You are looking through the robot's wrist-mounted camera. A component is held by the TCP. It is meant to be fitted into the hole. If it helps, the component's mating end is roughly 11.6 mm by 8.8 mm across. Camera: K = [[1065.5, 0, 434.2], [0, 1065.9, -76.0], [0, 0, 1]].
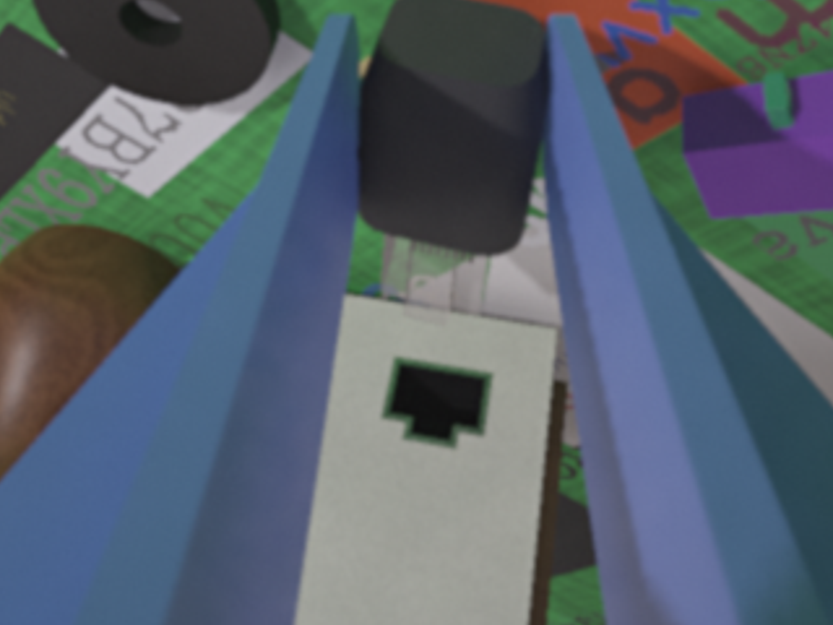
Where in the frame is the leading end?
x=435, y=282
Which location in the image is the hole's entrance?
x=437, y=395
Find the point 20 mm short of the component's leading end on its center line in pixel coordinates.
x=448, y=167
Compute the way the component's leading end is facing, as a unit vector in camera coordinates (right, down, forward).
[-0.06, 0.81, 0.59]
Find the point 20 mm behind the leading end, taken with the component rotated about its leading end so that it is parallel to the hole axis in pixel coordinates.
x=435, y=177
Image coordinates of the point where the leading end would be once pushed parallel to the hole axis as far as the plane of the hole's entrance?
x=436, y=395
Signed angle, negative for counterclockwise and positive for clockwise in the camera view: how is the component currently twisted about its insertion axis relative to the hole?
3°
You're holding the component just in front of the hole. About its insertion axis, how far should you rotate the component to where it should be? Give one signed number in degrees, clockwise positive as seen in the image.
-3°
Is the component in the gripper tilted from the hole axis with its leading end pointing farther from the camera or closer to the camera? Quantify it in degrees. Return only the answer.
4° closer
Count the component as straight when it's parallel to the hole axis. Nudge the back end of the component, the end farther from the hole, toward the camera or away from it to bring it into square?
Toward the camera
